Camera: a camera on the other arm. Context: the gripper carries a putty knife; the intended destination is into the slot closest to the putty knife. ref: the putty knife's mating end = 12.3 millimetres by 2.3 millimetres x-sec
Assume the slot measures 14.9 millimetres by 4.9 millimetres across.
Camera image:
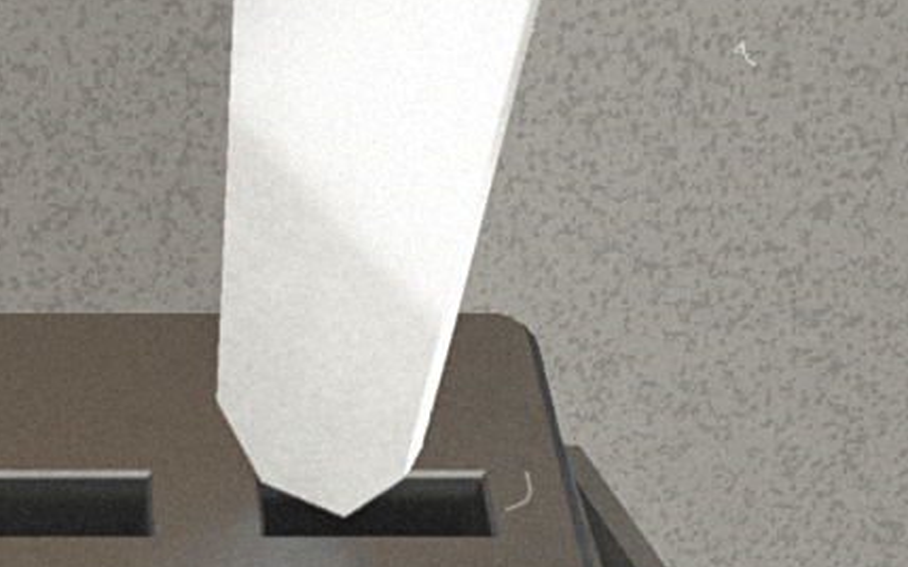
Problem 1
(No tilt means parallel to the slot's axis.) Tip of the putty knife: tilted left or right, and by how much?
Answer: Right by 2°

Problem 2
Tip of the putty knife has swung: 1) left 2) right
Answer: 2

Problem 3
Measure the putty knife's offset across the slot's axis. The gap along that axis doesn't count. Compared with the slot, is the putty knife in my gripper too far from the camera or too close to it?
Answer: It's too close to the camera.

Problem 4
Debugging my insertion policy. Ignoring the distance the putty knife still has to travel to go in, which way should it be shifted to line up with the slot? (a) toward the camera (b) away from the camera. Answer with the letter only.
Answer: b

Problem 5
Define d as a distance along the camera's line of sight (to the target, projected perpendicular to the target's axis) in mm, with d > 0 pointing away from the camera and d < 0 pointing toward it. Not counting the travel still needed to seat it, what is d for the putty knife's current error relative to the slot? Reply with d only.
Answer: -1.5

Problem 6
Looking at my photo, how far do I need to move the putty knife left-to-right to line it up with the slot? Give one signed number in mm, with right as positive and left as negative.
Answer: +4.5 mm

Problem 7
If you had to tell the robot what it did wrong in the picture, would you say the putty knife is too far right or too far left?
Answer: I'd say it's too far left.

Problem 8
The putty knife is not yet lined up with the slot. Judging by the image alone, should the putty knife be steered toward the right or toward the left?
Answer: Toward the right

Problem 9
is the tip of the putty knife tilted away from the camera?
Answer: yes

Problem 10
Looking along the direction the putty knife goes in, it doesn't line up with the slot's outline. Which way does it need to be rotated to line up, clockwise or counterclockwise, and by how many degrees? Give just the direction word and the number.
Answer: counterclockwise 29
